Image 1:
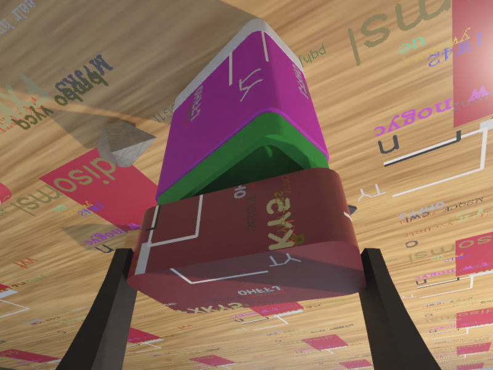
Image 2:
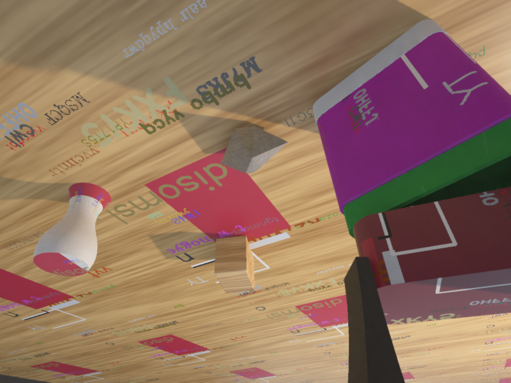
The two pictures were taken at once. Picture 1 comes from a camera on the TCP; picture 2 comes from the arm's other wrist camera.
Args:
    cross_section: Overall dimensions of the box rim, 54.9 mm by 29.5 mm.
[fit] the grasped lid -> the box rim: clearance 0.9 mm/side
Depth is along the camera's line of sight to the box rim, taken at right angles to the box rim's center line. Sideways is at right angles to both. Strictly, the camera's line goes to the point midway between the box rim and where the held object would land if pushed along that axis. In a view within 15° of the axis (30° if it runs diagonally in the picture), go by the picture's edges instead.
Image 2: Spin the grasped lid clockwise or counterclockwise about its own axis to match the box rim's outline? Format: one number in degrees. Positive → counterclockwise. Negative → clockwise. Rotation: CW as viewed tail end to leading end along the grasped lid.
23

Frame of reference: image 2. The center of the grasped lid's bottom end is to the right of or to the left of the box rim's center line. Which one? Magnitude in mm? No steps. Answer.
0 mm

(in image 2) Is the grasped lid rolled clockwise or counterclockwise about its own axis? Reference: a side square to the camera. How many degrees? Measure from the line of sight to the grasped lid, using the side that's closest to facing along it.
clockwise, 16°

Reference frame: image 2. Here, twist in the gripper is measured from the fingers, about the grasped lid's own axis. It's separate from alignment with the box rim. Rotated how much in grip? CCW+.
+21°

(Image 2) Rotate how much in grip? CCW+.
-21°

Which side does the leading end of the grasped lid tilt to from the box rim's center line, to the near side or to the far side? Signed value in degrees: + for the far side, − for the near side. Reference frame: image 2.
0

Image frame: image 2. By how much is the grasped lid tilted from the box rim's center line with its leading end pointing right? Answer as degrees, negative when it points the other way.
3

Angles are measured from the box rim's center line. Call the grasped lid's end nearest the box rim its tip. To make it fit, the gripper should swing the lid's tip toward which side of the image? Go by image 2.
Left

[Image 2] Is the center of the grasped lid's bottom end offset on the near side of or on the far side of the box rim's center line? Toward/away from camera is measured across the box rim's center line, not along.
far side

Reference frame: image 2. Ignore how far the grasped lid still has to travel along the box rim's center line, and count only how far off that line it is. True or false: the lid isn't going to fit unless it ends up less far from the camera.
True
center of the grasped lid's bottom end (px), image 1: (247, 220)
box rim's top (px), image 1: (237, 204)
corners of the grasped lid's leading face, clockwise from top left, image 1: (134, 210), (336, 160), (351, 228), (190, 258)
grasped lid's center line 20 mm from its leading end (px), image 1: (247, 282)
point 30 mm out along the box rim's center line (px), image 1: (239, 301)
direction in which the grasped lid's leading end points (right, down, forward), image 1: [0.00, -0.77, 0.63]
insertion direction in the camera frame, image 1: [-0.03, -0.75, 0.66]
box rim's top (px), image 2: (448, 212)
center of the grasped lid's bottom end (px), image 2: (458, 227)
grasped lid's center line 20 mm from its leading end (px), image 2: (489, 292)
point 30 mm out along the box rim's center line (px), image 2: (504, 312)
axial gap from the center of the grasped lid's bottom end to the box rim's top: 3 mm
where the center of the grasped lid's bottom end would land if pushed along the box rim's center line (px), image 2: (453, 218)
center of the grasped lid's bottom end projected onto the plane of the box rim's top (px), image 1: (247, 211)

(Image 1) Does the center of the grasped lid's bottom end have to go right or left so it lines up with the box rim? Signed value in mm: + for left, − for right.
3

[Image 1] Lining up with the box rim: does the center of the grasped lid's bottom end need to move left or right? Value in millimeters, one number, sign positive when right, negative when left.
-3
